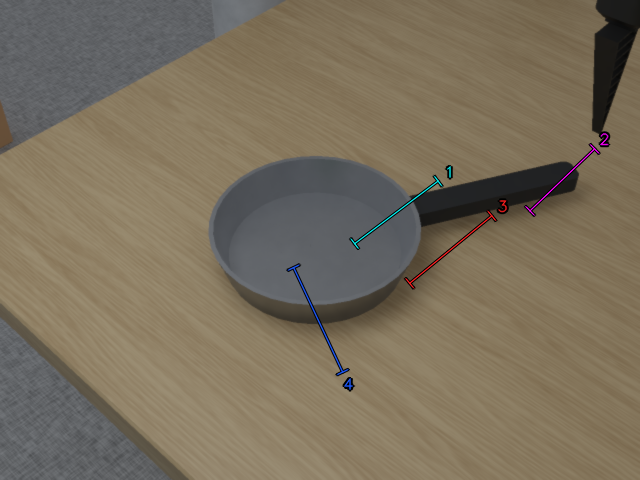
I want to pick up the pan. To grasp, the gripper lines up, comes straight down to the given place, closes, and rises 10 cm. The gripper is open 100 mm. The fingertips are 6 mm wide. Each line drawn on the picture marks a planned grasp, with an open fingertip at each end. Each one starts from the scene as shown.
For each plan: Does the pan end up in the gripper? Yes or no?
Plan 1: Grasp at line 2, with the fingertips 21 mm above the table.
No
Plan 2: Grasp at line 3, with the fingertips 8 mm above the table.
No
